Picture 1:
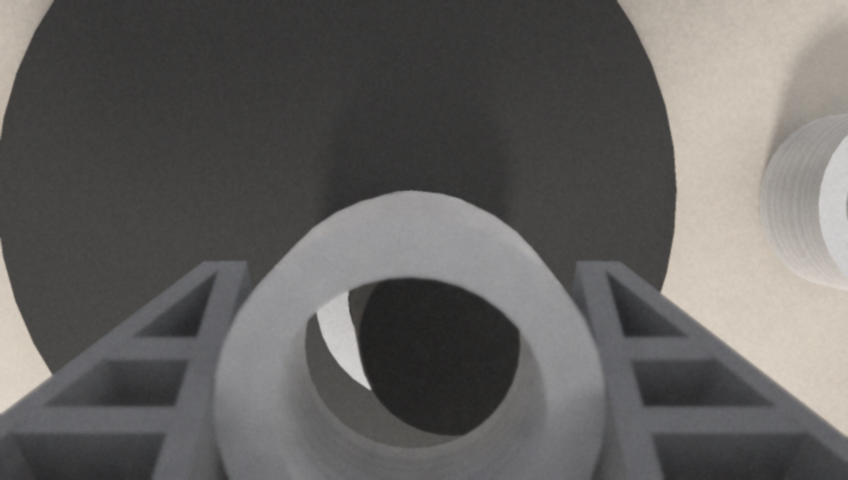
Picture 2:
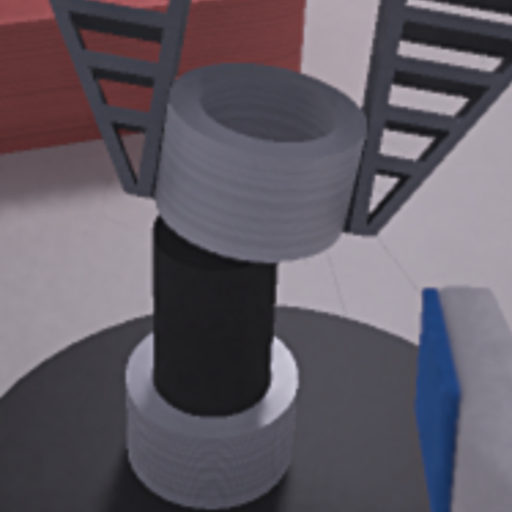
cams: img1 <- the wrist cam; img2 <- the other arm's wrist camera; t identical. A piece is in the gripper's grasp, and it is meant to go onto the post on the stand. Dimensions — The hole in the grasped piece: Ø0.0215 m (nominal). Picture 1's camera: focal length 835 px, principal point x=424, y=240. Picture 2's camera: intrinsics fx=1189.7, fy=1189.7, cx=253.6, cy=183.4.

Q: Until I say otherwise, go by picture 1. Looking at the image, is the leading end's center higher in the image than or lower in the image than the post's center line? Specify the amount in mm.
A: 0.5 mm higher
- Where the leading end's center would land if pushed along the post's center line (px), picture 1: x=407, y=336
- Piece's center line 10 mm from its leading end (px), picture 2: x=259, y=154

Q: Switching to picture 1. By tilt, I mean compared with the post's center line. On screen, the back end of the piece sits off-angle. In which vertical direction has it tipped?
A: Down

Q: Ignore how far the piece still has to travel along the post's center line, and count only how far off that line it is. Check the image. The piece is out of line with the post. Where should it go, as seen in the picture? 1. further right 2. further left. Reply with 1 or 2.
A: 1

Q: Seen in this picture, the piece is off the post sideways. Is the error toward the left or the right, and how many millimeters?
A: Toward the left, 5.2 mm
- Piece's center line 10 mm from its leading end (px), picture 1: x=411, y=378
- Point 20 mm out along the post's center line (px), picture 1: x=493, y=385
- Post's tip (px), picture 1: x=456, y=339
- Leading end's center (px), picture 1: x=412, y=346
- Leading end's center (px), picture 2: x=249, y=208
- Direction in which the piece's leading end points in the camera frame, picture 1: [0.00, -0.16, 0.99]
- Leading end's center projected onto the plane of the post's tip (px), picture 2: x=248, y=234

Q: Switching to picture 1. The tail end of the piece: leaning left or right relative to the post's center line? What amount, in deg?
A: 7° left

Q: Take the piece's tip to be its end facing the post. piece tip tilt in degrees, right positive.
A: 7
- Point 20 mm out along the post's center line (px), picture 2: x=219, y=126
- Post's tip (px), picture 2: x=216, y=230
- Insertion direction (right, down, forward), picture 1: [-0.11, -0.07, 0.99]

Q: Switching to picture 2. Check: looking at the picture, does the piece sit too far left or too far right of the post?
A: Too far right

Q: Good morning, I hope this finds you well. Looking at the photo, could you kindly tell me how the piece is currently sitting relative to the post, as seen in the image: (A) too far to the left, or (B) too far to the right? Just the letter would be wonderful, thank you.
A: B
